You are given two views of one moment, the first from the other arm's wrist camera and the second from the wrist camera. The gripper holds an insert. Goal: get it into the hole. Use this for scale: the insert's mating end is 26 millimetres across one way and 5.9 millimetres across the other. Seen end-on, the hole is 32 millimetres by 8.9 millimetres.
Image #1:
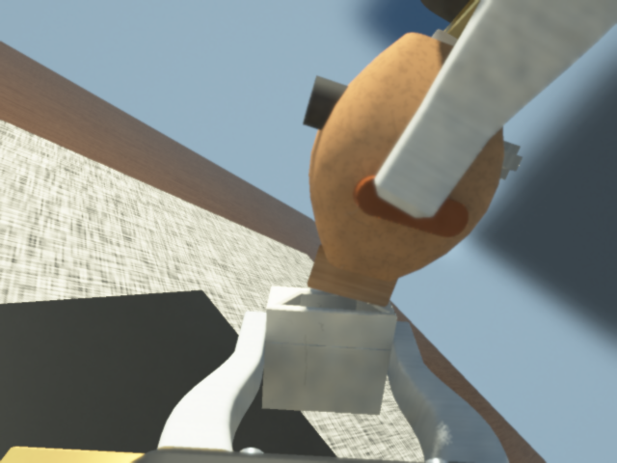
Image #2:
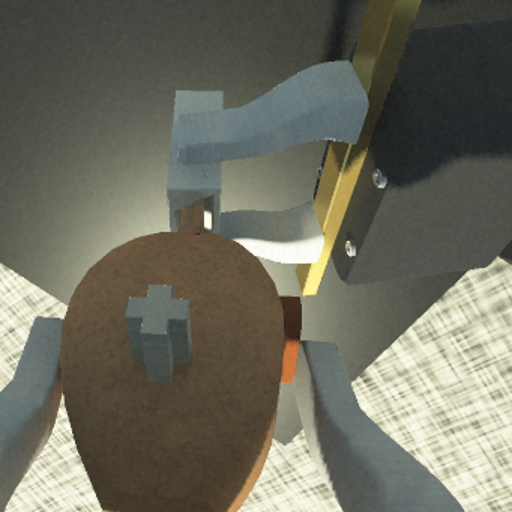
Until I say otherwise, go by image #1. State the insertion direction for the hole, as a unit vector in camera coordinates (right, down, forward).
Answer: [-0.08, 0.95, 0.30]

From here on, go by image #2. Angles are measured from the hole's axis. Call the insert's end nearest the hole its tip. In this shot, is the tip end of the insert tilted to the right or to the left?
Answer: It's tilted to the right.

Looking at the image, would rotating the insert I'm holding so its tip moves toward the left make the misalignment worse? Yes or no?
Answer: No

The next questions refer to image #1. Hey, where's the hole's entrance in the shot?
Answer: (330, 299)

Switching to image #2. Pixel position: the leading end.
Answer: (194, 231)

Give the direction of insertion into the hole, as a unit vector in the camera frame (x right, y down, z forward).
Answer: [0.06, -0.80, 0.60]

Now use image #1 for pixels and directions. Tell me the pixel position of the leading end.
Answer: (345, 293)

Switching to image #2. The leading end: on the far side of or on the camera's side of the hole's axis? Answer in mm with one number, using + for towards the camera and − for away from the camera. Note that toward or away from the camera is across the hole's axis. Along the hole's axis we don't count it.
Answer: 4.3

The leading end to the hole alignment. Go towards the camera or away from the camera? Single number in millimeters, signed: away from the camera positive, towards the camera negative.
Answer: 4.3

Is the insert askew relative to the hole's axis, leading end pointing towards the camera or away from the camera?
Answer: away

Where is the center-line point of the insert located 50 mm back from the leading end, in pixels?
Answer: (172, 405)

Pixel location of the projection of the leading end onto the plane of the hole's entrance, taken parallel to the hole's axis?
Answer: (194, 223)

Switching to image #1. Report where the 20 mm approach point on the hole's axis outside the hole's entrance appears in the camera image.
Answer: (337, 239)

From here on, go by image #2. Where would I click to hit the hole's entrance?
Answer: (194, 232)

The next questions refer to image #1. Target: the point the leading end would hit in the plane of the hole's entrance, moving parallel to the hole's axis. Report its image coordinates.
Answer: (344, 300)

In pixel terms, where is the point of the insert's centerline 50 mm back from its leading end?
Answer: (403, 132)

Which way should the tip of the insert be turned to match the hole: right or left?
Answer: Right

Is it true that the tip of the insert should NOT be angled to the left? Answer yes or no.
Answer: yes

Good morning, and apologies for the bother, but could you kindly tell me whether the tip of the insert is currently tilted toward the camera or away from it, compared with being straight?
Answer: Toward

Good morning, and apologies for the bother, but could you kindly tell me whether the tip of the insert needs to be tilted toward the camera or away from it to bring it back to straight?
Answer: Away
